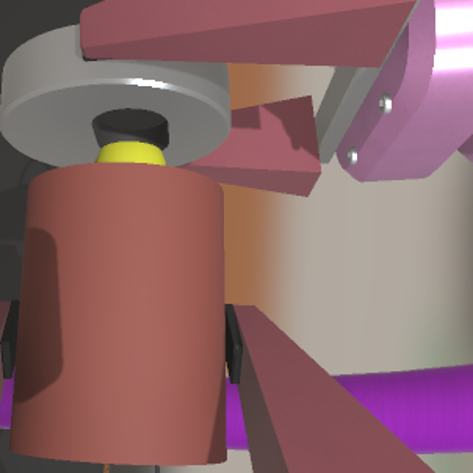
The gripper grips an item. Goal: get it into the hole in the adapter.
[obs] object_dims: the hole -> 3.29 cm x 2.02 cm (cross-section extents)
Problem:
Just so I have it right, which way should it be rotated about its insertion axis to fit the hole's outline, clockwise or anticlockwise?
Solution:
Anticlockwise
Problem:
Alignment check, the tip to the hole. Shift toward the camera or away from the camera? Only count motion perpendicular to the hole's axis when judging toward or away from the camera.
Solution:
Away
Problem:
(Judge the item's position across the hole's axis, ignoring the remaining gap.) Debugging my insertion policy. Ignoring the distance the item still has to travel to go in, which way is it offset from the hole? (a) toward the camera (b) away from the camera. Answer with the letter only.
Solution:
a
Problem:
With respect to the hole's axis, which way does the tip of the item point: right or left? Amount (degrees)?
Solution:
Right, 1°
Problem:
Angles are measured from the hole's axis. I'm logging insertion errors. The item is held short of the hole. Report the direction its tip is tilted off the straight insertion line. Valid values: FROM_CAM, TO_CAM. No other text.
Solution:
TO_CAM
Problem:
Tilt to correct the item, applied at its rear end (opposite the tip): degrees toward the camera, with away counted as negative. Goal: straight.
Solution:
2°
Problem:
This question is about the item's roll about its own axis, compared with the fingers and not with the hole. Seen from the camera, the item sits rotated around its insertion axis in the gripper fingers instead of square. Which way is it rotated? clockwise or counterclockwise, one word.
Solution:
clockwise
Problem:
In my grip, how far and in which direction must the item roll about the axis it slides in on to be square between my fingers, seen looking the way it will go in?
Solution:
11° counterclockwise
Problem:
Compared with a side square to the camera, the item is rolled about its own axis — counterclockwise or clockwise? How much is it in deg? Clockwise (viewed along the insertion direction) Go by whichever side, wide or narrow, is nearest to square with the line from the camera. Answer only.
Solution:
Clockwise, 11°
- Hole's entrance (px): (131, 134)
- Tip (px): (125, 160)
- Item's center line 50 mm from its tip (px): (119, 374)
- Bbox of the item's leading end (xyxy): [92, 141, 161, 176]
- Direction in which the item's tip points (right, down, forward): [0.04, -0.96, 0.28]
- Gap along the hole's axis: 14.6 mm
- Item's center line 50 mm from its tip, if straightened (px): (124, 374)
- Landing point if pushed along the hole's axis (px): (126, 105)
